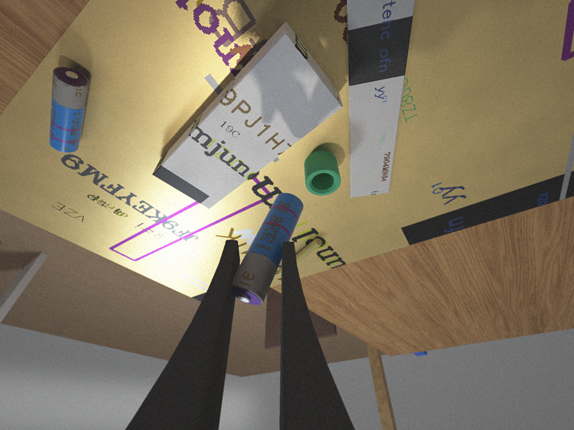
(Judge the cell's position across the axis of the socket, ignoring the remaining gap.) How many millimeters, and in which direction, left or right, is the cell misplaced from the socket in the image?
19.4 mm, left

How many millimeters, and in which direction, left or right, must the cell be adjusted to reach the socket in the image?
19.4 mm, right

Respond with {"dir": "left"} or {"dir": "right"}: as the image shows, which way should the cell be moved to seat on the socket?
{"dir": "right"}

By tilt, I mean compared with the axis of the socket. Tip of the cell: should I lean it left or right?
Left.

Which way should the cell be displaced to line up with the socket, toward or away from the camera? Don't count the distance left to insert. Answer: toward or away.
away
